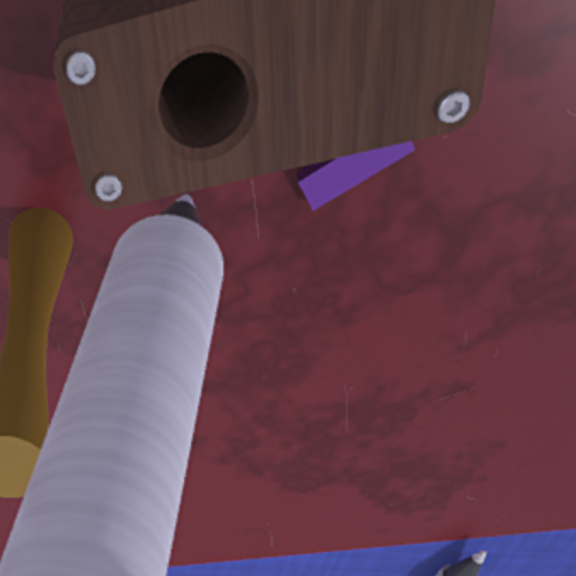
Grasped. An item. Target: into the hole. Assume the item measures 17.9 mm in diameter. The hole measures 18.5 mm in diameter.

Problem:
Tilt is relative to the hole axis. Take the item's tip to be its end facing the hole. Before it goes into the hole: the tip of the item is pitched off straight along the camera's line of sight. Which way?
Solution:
Away from the lens
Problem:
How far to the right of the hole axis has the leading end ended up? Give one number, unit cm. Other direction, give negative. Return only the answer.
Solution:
-0.50
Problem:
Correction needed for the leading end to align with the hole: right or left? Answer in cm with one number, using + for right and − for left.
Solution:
0.50
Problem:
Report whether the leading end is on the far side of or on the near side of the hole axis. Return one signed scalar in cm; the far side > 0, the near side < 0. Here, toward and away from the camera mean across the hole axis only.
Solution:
0.04
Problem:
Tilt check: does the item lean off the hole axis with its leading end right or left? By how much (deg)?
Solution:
Right, 9.6 degrees
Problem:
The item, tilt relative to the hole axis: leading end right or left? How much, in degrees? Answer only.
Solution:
Right, 9.6 degrees
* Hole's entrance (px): (203, 106)
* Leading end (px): (186, 199)
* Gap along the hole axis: 3.57 cm
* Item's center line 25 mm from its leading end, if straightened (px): (192, 278)
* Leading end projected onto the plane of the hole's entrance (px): (179, 113)
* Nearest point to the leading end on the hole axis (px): (214, 192)
